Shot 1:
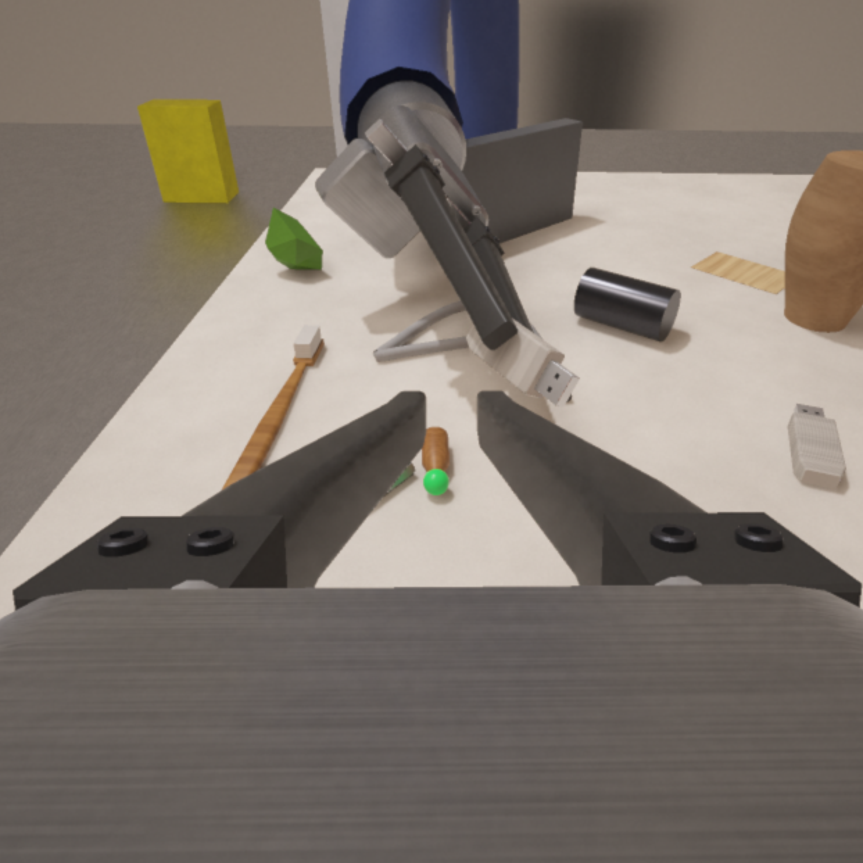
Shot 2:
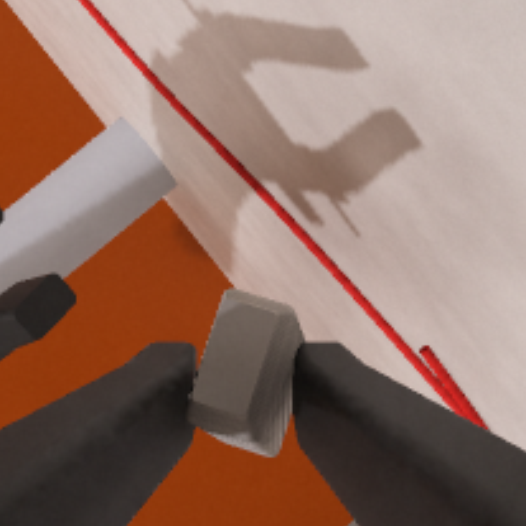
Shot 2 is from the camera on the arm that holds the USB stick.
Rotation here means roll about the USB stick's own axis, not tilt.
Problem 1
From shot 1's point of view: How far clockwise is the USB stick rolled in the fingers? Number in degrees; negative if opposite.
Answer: -18

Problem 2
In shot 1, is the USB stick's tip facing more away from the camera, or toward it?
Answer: toward

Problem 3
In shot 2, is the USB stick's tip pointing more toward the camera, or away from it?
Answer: away
